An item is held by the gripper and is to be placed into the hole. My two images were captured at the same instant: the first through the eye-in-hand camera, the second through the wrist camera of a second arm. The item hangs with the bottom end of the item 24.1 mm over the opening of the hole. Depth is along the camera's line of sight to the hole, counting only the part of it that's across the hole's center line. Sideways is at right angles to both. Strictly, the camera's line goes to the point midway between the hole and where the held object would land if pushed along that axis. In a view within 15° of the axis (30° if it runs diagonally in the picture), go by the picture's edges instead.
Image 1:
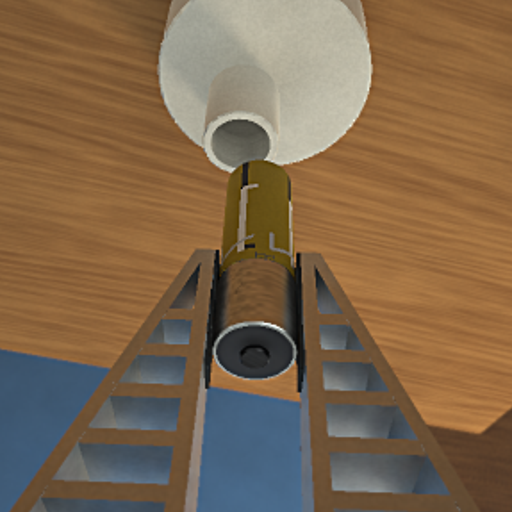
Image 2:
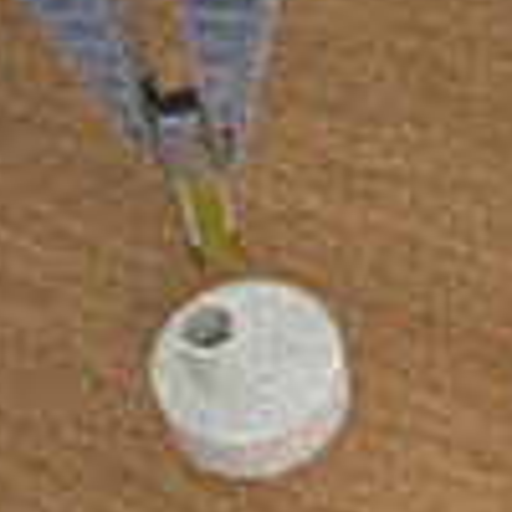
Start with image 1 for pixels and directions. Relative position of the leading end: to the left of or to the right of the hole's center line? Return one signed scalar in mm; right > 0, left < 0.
5.0
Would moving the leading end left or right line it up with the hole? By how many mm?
5.0 mm left
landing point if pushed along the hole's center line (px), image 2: [230, 308]
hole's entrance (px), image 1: [240, 144]
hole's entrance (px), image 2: [207, 326]
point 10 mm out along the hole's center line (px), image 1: [238, 170]
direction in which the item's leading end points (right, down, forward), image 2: [0.03, 0.64, 0.77]
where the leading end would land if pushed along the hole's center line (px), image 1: [261, 122]
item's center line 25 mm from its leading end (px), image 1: [257, 258]
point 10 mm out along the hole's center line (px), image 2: [199, 305]
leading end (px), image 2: [213, 254]
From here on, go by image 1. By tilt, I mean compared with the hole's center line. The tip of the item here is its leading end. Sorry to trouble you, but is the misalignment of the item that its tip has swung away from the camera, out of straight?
Yes
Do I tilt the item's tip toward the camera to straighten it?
Yes.
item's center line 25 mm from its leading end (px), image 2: [197, 181]
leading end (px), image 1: [259, 187]
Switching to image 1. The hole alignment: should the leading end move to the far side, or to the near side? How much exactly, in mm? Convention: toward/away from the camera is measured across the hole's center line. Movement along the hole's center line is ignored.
6.9 mm to the far side
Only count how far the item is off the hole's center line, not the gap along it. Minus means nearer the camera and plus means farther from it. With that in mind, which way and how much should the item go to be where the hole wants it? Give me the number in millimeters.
+6.9 mm
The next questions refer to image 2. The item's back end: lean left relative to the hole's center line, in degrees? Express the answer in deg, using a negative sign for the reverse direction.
-3.8
